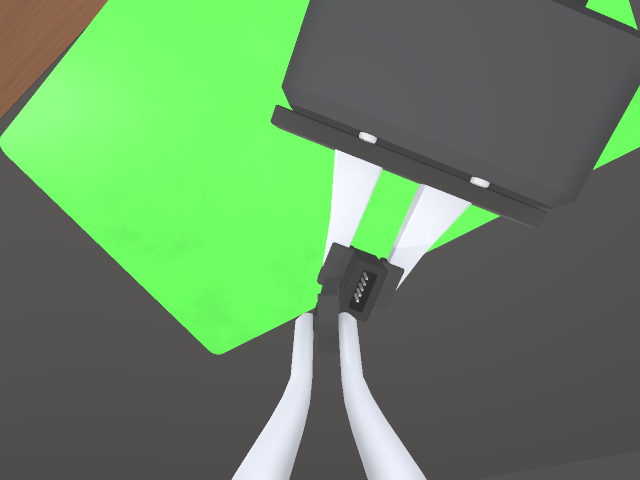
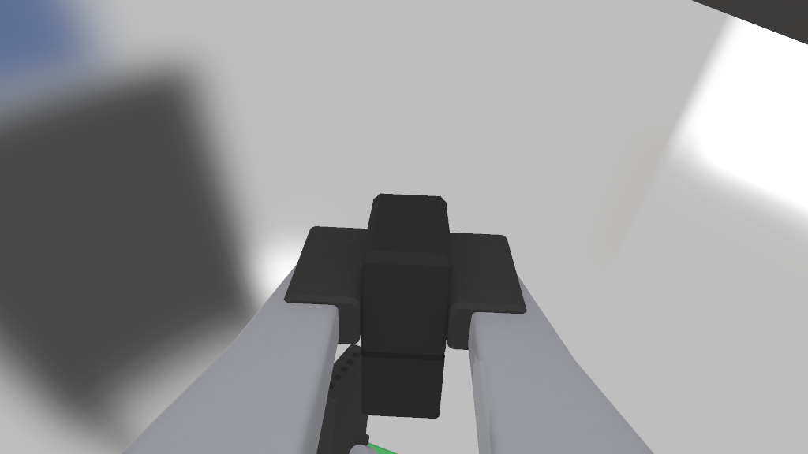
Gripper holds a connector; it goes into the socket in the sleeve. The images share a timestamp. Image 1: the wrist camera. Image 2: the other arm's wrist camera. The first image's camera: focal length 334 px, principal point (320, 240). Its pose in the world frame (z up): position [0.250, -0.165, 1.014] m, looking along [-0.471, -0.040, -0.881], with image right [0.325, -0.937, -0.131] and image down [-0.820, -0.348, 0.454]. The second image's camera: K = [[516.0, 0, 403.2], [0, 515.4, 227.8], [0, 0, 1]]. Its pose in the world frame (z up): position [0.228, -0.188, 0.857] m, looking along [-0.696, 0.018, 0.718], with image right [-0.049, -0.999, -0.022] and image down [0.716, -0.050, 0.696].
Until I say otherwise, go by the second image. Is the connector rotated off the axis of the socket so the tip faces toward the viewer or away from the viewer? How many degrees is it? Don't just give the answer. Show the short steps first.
Tip at (344, 369)
10 mm back along its center line: (340, 416)
If it were straight, that would be at (345, 416)
The difference has a component of 0.2 px away from the viewer
At about 4.65 px/mm, that's 0.2 / 4.65 = 0.0 mm
Its rear end leans asin(0.0 / 10) = 0° that way
=> 0°
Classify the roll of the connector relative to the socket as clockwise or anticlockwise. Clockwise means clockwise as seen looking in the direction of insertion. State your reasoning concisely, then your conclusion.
Across its tip, its midline runs from (331, 364) to (357, 374)
Matched to the socket, that would run from (330, 367) to (358, 370)
So it's rolled about 22° anticlockwise
=> anticlockwise
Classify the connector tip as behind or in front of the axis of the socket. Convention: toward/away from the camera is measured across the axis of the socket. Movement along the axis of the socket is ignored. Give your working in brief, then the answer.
The second image: tip at (344, 369), socket at (402, 369)
The first image: tip at (331, 298), socket at (362, 291)
Let g be the gap along the axis, d the offset away from the second image's camera, and s the offset to the right in the second image
s ≈ -8.7 mm
In the second image it looks 0.4 mm out along the axis: 0.75 g - 0.66 d - 0.05 s = 0.4
In the first image it looks -1.4 mm out along the axis: 0.31 g + 0.65 d + 0.69 s = -1.4
Solving: g = 4.4 mm, d = 5.0 mm
=> behind
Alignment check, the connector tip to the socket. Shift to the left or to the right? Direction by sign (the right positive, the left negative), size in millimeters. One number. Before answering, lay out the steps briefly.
Tip at (344, 369), socket at (402, 369)
Gap along the axis ≈ 4.3 mm
Pushed straight in, it lands at (344, 347)
Its miss has a component of 58.3 px to the left
Scale that way ≈ 6.72 px/mm
Offset = 58.3 / 6.72 = 8.7 mm
=> 8.7
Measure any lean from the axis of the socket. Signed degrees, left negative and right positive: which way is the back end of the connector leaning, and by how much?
-4°
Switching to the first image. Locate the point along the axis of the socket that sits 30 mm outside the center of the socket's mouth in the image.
(377, 330)
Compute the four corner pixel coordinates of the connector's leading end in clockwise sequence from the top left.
(324, 277), (339, 277), (339, 318), (324, 318)
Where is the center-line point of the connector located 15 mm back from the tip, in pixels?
(329, 314)
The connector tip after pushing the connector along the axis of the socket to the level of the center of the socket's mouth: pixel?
(331, 293)
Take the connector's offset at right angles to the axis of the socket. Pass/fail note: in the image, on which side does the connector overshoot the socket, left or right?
Left
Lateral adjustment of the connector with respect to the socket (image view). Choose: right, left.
Right
